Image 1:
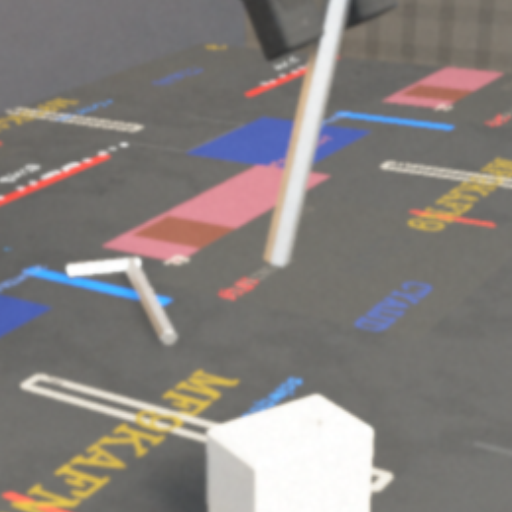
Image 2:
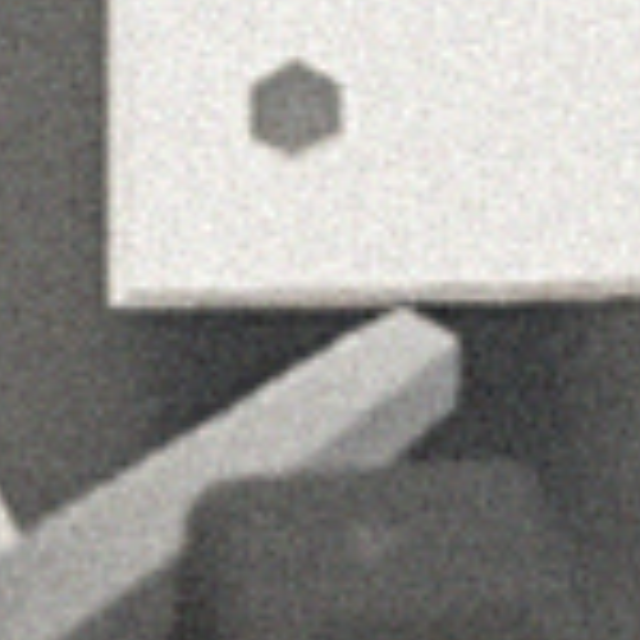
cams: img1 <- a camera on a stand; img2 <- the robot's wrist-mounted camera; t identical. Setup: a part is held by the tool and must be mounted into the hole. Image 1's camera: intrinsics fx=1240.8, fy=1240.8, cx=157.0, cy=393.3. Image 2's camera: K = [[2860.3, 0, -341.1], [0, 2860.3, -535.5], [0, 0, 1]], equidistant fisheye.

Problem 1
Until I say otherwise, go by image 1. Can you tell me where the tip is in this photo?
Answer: (275, 262)
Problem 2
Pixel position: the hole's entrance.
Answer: (311, 422)
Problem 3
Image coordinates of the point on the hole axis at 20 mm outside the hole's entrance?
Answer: (313, 332)
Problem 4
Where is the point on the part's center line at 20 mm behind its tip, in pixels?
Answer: (298, 162)
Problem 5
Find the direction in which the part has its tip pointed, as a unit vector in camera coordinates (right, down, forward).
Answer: [-0.19, 0.92, 0.35]
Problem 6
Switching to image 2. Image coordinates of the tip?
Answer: (403, 369)
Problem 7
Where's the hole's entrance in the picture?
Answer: (295, 112)
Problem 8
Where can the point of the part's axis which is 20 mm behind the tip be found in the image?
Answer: (291, 452)
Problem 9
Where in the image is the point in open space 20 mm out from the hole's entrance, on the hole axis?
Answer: (307, 143)
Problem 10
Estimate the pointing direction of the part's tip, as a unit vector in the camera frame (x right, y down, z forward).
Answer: [0.43, 0.16, 0.89]
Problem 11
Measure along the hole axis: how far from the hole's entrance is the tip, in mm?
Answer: 33 mm
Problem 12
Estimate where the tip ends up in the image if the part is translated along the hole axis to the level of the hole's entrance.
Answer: (363, 268)
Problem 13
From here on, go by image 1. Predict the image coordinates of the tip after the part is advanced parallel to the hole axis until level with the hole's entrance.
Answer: (274, 411)
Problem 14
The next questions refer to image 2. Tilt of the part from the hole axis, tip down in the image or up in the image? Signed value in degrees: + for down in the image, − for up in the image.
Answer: 1
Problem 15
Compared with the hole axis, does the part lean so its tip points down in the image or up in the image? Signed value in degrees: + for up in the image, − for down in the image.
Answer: -1
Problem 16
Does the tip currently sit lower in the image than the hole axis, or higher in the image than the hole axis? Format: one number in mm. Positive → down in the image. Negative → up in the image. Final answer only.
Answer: 8
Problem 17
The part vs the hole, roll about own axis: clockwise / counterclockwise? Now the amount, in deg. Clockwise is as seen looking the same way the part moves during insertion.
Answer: 0°
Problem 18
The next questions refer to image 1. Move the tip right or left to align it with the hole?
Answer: right
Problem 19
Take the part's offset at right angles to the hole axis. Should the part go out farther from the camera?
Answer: No
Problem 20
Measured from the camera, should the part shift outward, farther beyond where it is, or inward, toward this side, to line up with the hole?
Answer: Inward
